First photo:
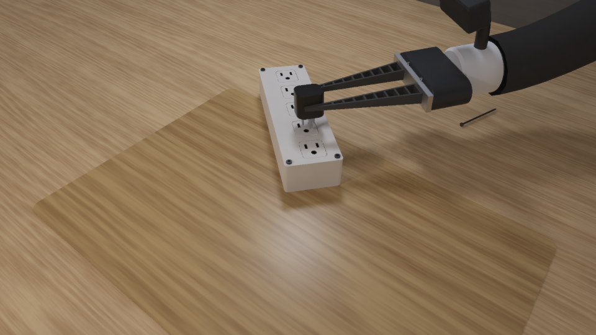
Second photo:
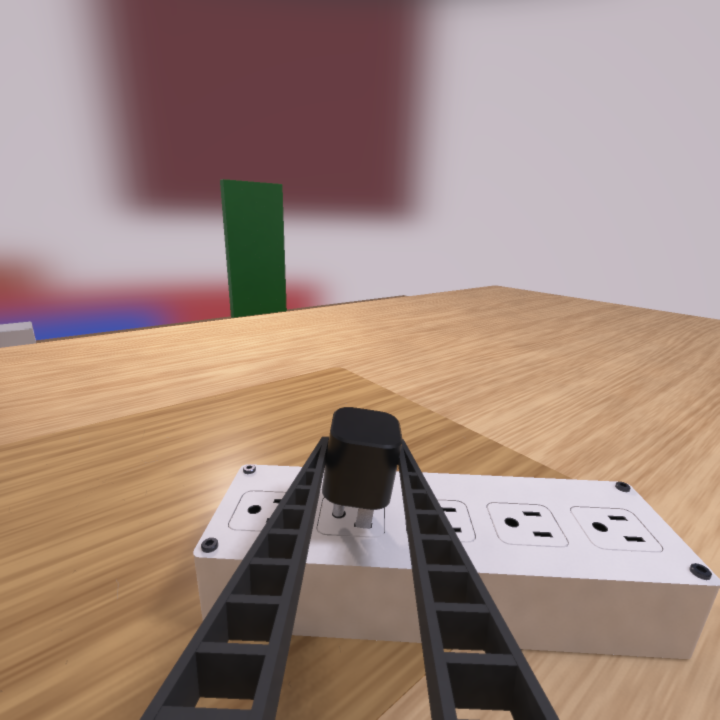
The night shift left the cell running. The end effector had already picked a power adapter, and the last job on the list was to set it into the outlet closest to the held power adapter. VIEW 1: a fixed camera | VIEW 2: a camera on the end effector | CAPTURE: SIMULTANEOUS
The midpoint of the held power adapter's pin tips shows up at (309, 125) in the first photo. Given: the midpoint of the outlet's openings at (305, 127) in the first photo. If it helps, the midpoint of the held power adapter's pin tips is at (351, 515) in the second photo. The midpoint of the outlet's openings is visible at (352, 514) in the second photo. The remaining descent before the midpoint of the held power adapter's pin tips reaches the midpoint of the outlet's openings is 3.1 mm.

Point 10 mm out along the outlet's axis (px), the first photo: (305, 120)
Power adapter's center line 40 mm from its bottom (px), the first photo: (308, 93)
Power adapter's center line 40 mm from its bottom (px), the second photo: (365, 433)
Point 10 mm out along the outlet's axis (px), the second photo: (352, 495)
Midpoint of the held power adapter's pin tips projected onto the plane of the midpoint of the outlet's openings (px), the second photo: (351, 521)
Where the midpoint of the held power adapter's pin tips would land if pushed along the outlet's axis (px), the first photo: (309, 127)

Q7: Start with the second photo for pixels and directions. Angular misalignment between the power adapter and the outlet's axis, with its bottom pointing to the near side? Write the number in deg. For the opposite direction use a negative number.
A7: 1

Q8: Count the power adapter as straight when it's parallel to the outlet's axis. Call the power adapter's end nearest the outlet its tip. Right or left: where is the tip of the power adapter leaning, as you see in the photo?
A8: left

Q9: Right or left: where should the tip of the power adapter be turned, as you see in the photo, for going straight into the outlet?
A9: right

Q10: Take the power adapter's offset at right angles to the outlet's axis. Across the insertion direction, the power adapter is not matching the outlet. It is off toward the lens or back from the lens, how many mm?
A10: Toward the lens, 4 mm.

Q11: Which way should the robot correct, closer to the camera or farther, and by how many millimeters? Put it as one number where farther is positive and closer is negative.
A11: +4 mm

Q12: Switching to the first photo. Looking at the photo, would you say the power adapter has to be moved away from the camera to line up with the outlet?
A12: No
